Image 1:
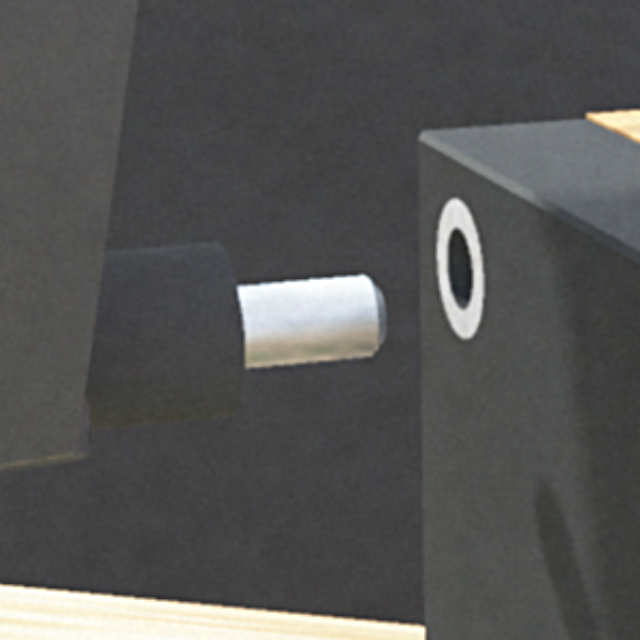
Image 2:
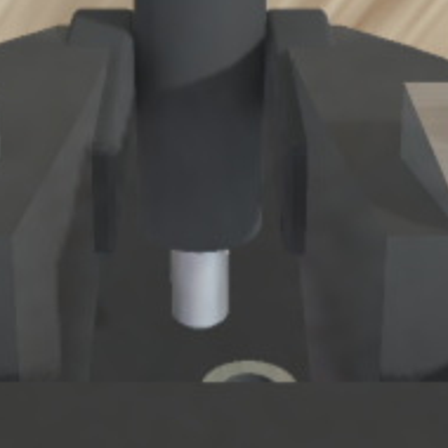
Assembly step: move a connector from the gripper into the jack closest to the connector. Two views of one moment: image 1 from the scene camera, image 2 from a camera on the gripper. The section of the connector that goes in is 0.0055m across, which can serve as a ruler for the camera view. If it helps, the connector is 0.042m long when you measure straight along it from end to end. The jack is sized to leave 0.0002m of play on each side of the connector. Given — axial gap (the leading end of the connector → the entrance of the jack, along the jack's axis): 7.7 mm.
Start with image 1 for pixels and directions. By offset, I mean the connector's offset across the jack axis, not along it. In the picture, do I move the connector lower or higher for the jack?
Move it higher in the picture.
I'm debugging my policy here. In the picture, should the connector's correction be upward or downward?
Upward
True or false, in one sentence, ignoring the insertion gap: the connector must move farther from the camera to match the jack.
True, it must move farther from the camera.
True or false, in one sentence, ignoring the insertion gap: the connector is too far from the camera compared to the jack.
False, it is not too far from the camera.
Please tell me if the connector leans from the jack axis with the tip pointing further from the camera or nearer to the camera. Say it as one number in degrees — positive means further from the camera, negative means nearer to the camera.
0.0
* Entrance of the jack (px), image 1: (460, 268)
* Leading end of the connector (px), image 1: (378, 315)
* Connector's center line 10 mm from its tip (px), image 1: (237, 327)
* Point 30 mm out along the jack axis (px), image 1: (43, 304)
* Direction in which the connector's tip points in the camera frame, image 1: [0.96, -0.07, 0.27]
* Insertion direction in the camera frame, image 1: [0.96, -0.07, 0.27]
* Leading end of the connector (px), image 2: (199, 317)
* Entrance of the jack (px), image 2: (249, 391)
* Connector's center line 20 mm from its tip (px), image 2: (199, 136)
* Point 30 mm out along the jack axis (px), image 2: (254, 120)
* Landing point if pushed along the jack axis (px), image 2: (199, 381)
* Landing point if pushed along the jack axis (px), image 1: (484, 305)
